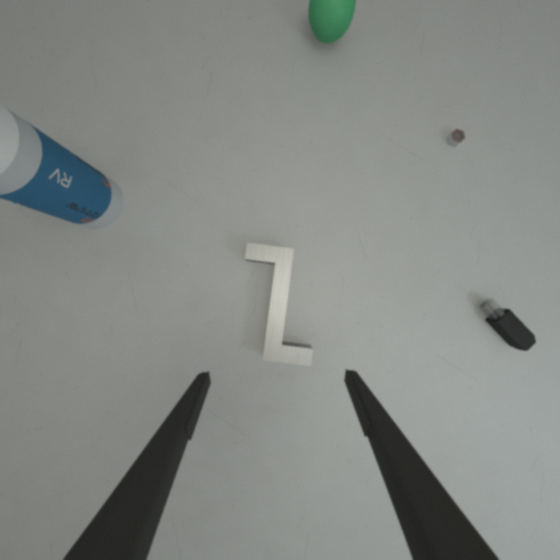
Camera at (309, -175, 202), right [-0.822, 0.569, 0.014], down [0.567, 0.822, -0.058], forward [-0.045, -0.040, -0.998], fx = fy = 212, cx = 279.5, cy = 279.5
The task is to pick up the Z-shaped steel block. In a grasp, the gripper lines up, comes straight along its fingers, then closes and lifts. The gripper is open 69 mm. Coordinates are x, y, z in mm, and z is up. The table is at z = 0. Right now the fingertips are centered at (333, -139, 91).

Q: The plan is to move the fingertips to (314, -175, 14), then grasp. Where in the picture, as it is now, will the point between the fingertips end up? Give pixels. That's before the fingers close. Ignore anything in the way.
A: (272, 295)

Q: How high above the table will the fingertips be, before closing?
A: 14 mm

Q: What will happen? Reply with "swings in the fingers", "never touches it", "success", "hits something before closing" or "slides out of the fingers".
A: success

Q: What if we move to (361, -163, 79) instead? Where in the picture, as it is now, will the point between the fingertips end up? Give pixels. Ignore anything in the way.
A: (213, 361)

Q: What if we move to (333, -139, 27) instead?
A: (277, 345)

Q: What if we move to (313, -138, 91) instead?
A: (311, 354)

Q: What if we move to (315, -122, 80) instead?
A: (321, 374)

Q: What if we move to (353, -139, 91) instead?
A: (244, 399)

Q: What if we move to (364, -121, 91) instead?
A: (247, 442)

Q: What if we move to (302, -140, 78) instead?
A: (321, 334)

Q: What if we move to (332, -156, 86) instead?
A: (261, 344)
